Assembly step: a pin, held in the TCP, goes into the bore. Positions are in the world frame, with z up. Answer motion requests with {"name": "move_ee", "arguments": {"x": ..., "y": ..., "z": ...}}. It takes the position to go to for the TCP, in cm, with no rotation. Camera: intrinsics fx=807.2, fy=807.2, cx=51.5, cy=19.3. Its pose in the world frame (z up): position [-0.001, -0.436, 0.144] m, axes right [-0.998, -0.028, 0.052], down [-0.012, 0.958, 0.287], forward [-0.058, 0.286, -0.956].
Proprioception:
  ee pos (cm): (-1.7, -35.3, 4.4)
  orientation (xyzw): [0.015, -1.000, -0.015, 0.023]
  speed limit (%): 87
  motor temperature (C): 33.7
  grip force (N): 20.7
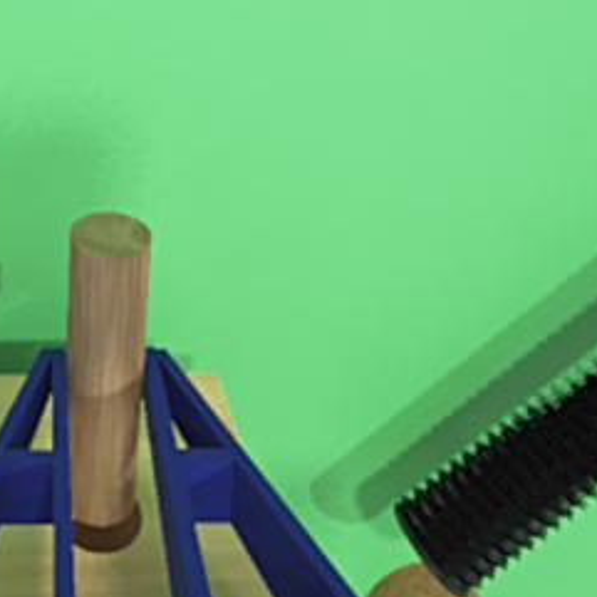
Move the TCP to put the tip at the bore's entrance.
{"name": "move_ee", "arguments": {"x": -1.7, "y": -35.1, "z": 4.6}}
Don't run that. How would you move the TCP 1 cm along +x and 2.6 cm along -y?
{"name": "move_ee", "arguments": {"x": -0.7, "y": -37.9, "z": 4.4}}
